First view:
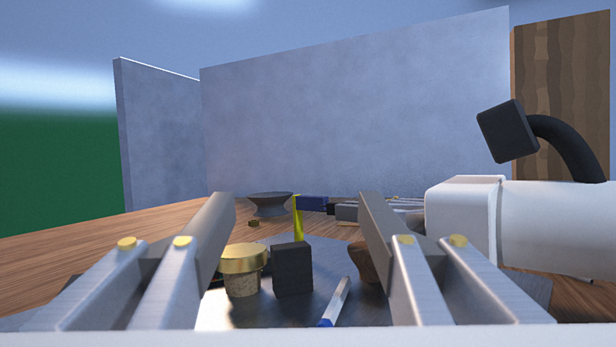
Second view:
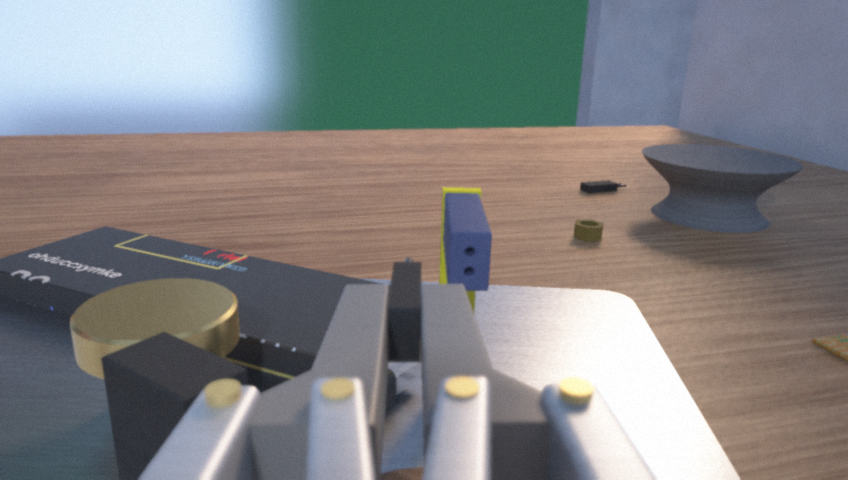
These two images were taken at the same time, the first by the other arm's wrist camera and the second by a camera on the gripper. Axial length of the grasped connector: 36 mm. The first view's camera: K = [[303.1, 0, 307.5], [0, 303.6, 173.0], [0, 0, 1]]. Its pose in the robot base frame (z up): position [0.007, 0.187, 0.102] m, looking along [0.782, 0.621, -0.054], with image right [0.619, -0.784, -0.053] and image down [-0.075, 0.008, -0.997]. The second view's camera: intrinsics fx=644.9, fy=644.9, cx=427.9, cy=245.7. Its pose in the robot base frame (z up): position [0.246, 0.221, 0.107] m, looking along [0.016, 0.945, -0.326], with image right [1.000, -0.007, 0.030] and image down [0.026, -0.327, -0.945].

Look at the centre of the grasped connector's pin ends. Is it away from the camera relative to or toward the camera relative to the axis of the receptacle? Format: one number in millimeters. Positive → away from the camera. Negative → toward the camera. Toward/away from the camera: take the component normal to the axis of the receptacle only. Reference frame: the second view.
0.4
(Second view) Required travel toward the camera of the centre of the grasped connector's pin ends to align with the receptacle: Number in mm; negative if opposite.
0.4
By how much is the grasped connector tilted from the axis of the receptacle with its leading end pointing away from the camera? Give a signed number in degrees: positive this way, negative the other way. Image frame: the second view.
2
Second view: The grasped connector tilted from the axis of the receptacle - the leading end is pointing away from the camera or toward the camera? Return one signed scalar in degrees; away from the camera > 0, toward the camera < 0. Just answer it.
2
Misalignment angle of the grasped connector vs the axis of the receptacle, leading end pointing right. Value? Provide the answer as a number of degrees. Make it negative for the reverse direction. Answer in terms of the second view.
0
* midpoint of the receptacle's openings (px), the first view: (326, 204)
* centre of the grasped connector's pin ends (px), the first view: (320, 208)
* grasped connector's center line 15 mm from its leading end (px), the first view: (332, 208)
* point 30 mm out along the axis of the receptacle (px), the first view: (351, 206)
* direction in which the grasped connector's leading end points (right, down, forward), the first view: [-0.78, 0.05, 0.63]
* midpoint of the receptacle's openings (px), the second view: (469, 262)
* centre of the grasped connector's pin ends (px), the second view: (408, 271)
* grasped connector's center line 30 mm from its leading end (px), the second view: (404, 322)
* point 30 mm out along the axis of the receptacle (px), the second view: (479, 316)
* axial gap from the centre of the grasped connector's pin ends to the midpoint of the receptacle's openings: 2.5 mm
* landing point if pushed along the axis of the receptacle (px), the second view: (409, 267)
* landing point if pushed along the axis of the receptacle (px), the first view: (318, 208)
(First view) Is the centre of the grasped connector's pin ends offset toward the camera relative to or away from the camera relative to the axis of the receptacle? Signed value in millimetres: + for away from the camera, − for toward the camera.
-13.8
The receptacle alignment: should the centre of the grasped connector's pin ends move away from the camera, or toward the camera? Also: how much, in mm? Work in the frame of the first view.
away, 13.8 mm
